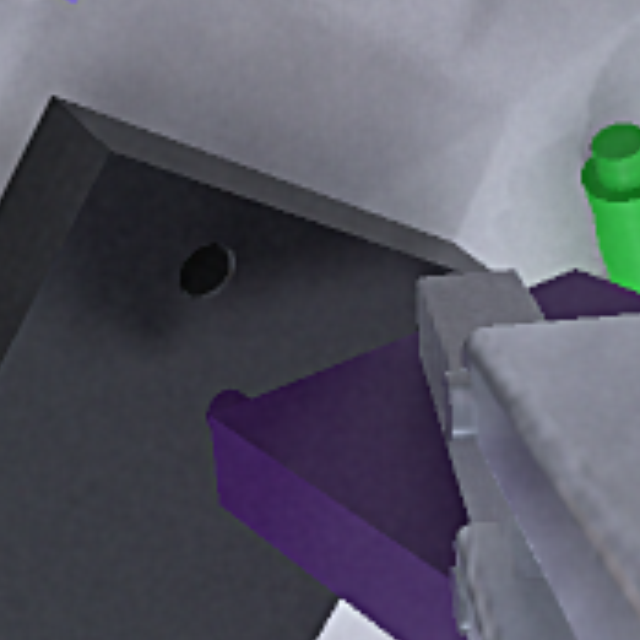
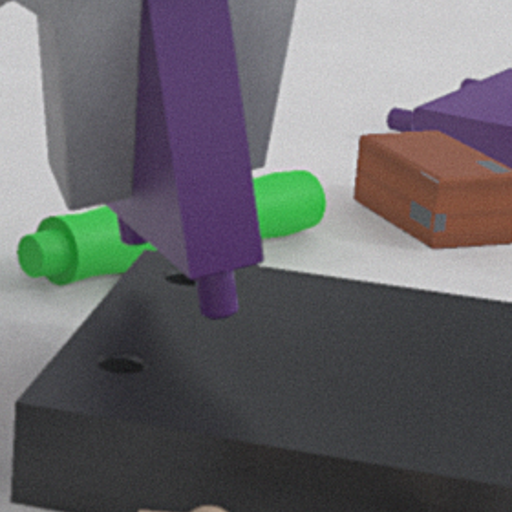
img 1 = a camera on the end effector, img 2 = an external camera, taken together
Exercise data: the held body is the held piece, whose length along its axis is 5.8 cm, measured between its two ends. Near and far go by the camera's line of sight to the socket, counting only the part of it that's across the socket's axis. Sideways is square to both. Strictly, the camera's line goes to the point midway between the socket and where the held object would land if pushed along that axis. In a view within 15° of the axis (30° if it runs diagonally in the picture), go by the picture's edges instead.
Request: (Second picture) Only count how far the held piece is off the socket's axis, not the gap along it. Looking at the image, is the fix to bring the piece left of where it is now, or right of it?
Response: The fix is to bring it left.

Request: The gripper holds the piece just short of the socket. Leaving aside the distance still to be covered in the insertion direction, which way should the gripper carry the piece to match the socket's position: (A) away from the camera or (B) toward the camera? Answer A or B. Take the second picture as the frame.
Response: B

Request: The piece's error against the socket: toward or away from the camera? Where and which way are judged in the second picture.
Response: Away

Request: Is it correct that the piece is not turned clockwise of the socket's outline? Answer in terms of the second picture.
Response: Yes

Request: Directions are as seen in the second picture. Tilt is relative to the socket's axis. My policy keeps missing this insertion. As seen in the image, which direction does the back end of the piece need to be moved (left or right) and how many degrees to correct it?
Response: Right, 12.0 degrees

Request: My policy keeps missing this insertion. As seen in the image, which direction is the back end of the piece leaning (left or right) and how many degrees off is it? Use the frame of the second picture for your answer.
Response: Left, 12.0 degrees

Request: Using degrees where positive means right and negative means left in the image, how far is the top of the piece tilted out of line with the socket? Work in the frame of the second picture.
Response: -12.0°
